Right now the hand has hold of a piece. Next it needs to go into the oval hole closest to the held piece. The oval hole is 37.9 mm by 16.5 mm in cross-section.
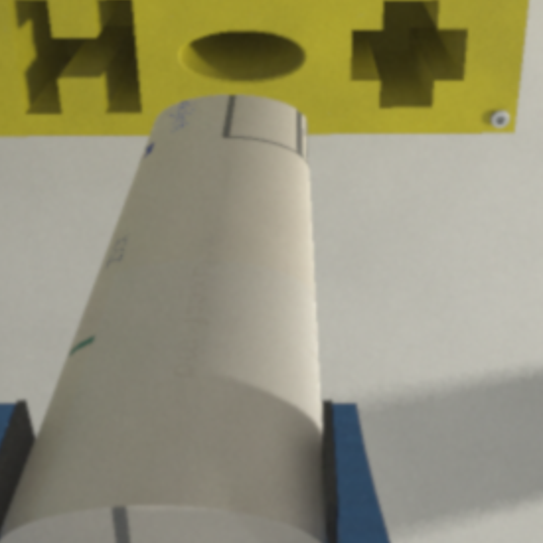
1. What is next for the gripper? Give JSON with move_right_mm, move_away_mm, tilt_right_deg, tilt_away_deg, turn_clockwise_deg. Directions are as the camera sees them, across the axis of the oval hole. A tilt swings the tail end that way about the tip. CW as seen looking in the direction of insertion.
{"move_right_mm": 0.1, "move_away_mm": 0.1, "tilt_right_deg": 0, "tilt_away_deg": 0, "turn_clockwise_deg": 0}
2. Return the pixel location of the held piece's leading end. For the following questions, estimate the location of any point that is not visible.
(230, 124)
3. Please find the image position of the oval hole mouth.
(241, 56)
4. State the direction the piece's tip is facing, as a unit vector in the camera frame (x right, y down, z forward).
[0.01, -0.38, 0.92]
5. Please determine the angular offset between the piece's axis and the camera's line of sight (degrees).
25 degrees
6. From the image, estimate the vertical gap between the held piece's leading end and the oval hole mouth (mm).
50 mm
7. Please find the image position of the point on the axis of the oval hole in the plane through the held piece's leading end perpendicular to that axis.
(230, 125)
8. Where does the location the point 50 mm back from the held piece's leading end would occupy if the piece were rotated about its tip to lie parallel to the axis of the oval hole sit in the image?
(212, 235)
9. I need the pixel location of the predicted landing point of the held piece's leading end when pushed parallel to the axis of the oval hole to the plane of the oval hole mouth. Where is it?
(241, 56)
